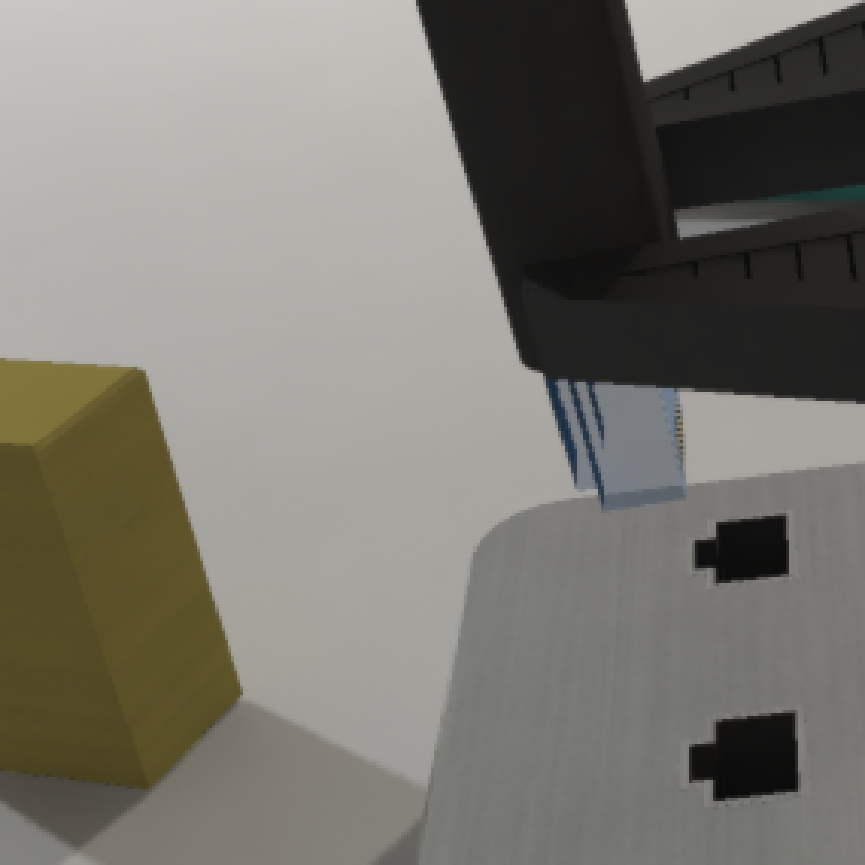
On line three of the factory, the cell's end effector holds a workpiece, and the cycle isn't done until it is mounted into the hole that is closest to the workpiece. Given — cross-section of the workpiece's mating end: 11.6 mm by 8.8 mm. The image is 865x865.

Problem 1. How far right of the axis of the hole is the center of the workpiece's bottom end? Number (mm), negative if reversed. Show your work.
Tip at (644,462), hole at (756,755)
Gap along the axis ≈ 30.0 mm
Pushed straight in, it lands at (700,764)
Its miss has a component of 56.3 px left
Scale that way ≈ 11.51 px/mm
Offset = 56.3 / 11.51 = 4.9 mm
So: -4.9
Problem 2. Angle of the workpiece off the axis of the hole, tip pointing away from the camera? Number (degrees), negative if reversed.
+9
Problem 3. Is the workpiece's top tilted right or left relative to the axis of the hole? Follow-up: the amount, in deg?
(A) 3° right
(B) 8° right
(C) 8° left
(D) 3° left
D
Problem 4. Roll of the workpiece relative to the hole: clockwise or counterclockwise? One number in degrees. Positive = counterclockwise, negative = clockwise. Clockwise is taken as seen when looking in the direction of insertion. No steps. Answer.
+1
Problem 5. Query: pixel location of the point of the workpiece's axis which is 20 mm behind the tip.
(590,254)
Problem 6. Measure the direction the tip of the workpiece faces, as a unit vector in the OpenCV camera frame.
[0.11, 0.74, 0.66]
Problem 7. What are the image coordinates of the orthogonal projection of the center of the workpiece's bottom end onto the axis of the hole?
(704,453)
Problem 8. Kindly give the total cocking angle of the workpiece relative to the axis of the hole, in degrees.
10
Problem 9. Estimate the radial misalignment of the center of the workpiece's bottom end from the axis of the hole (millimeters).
4.9
